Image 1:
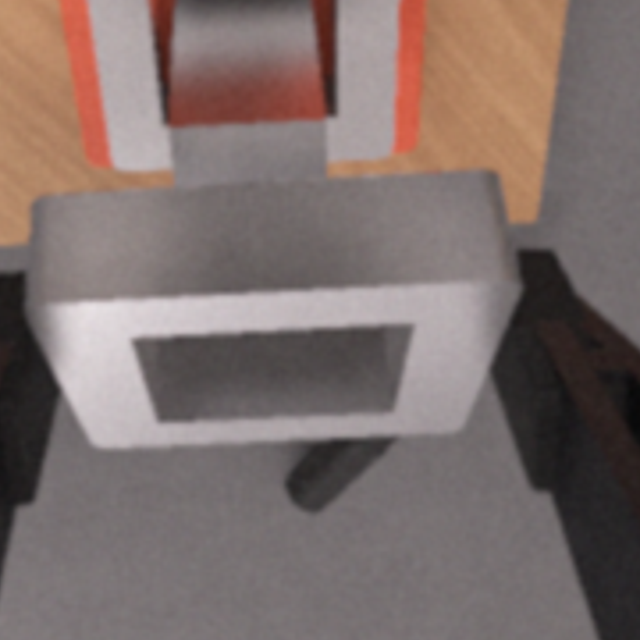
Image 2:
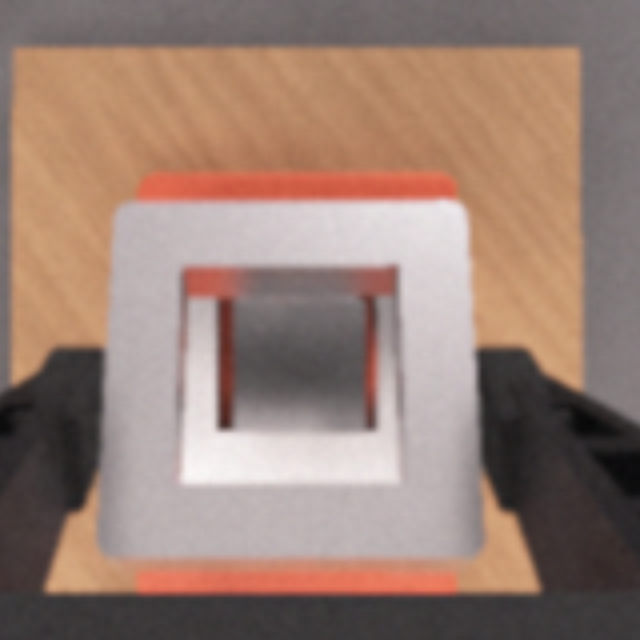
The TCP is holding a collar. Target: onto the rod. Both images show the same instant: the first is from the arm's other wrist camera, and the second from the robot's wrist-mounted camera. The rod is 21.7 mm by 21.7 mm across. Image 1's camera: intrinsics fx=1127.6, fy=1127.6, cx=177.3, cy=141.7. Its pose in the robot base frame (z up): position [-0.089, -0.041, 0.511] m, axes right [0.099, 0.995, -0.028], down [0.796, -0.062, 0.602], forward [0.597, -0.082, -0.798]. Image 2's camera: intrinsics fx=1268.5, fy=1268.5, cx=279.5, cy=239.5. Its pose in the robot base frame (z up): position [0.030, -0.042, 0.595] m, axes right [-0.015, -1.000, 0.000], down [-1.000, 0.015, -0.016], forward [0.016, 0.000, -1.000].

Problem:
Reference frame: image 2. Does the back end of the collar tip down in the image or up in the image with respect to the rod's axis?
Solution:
Up

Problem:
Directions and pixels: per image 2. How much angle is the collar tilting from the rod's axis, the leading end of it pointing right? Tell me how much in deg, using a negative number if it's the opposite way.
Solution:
1

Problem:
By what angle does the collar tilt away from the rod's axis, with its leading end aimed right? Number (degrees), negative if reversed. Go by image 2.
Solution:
1

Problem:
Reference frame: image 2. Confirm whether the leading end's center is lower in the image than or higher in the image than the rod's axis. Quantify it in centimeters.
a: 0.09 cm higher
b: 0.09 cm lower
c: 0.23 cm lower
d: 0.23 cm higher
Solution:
c

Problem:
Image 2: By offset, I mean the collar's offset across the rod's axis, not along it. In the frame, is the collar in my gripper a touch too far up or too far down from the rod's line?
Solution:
down

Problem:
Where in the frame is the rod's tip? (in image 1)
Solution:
[250, 185]

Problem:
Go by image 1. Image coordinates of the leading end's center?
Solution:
[266, 278]

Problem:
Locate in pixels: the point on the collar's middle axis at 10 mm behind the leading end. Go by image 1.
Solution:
[271, 353]

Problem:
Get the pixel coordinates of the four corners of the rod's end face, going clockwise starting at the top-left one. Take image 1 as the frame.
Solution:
[167, 128], [326, 119], [327, 238], [180, 245]

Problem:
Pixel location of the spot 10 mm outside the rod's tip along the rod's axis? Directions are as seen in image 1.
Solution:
[252, 232]

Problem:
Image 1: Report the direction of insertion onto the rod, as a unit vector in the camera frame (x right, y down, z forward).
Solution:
[0.03, -0.60, 0.80]

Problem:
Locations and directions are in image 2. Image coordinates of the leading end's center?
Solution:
[290, 396]

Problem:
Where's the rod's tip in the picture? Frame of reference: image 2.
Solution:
[299, 368]

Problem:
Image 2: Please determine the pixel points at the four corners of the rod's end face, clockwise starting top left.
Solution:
[233, 302], [365, 302], [365, 434], [233, 434]

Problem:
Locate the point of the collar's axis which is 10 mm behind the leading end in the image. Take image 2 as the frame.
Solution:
[290, 376]

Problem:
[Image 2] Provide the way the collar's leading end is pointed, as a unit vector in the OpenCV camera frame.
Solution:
[0.02, 0.38, 0.92]

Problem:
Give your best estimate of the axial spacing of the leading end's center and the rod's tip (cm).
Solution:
2.15 cm

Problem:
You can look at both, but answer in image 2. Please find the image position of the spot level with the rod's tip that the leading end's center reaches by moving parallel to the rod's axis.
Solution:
[289, 382]

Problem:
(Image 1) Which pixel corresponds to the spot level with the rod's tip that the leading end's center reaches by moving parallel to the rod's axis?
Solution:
[261, 172]

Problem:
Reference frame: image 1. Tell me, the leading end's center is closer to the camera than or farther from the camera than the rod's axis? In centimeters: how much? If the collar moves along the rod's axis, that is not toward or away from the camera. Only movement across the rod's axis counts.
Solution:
Closer, 0.23 cm
